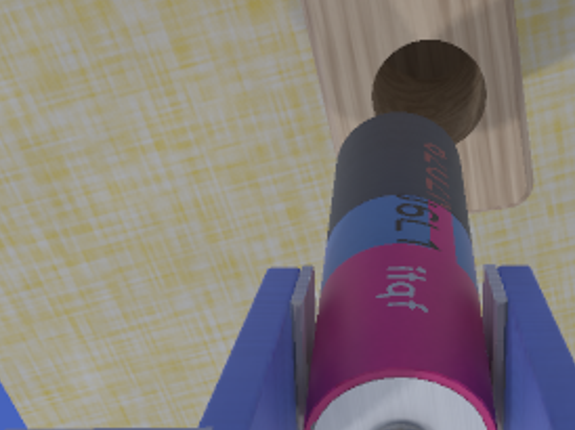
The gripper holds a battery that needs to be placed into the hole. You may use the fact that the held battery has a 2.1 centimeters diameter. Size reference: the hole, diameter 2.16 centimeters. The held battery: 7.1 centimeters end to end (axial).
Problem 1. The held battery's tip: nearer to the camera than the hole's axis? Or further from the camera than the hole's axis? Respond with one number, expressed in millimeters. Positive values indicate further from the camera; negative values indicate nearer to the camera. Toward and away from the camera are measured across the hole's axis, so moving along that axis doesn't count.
4.0
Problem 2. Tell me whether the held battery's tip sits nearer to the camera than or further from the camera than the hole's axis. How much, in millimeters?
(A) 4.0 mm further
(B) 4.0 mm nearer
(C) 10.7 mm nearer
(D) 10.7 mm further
A
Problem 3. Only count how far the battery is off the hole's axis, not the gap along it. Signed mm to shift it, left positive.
-5.6 mm
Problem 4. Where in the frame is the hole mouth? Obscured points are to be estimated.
(429, 97)
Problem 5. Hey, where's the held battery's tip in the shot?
(398, 170)
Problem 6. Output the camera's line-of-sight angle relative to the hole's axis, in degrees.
19°
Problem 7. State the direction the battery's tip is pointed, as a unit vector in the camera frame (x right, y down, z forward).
[0.00, -0.55, 0.83]
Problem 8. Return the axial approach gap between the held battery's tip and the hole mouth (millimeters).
24.8 mm
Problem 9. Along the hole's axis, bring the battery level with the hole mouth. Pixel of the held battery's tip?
(399, 117)
